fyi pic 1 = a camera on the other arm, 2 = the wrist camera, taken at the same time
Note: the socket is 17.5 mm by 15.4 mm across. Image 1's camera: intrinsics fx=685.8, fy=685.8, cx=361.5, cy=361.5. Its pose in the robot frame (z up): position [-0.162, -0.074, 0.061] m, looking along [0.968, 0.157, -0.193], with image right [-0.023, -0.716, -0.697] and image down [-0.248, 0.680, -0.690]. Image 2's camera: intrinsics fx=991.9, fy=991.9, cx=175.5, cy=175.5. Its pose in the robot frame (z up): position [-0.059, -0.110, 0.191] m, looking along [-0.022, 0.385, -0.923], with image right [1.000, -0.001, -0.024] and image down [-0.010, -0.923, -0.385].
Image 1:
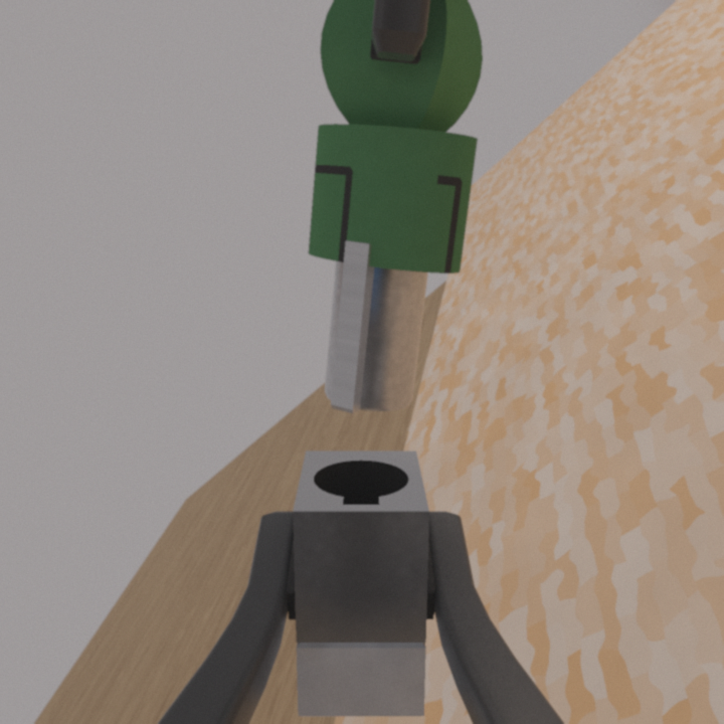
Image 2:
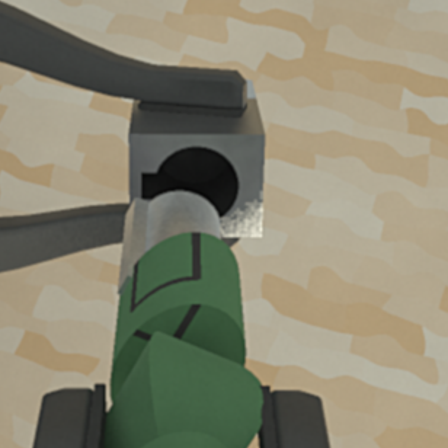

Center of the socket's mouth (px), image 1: (361, 478)
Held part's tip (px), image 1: (368, 397)
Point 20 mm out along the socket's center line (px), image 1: (361, 357)
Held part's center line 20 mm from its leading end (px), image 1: (381, 266)
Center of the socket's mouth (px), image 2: (196, 186)
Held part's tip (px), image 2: (179, 225)
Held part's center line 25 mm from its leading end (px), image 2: (178, 313)
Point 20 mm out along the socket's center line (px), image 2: (198, 233)
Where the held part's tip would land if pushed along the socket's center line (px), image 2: (179, 192)
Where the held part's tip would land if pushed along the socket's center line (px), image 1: (367, 485)

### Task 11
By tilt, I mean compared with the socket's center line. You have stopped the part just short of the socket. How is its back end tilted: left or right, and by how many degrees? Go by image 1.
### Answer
Right, 6°

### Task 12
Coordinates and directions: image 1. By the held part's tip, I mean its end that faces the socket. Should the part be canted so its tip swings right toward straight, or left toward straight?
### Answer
Right

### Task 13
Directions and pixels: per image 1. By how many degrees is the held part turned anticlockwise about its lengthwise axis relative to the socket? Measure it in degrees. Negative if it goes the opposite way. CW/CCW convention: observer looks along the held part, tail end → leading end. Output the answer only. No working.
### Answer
-26

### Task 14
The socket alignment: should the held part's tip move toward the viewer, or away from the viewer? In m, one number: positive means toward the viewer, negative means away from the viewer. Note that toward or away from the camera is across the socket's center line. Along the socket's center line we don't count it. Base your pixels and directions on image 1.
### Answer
-0.0030

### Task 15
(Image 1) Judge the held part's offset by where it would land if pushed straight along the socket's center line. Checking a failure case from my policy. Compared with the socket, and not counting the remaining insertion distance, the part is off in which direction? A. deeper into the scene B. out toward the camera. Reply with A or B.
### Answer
B

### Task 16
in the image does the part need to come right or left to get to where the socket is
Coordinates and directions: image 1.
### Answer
left

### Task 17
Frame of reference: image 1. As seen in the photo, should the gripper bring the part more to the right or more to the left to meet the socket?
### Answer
It should bring it more to the left.
